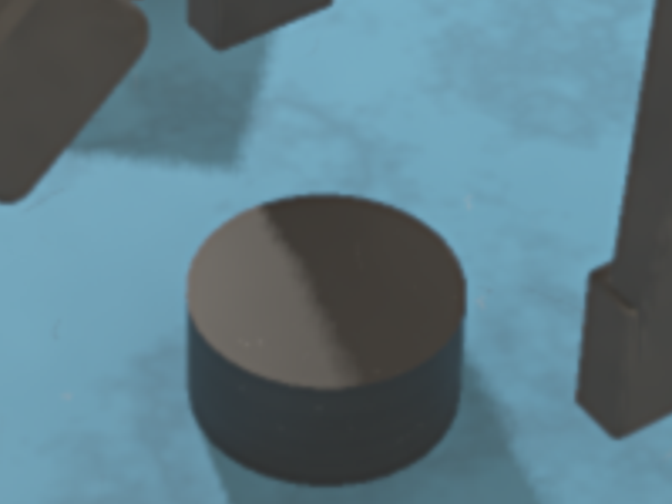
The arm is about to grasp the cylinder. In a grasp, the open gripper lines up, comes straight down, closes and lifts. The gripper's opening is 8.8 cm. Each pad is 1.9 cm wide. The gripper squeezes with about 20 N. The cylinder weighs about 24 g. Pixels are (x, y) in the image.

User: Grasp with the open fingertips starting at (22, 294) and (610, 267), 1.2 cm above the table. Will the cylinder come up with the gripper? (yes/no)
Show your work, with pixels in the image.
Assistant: Way in: clear.
The fingers overlap it by 0.9 cm from their tips.
Width at the pads: 4.0 cm
Once gripped, the pads press on it about 5° from head-on.
Weight: about 24 g
Center of mass: (325, 337), 1.1 cm horizontally from the middle of where it's gripped
The pads can hold that.
Answer: yes
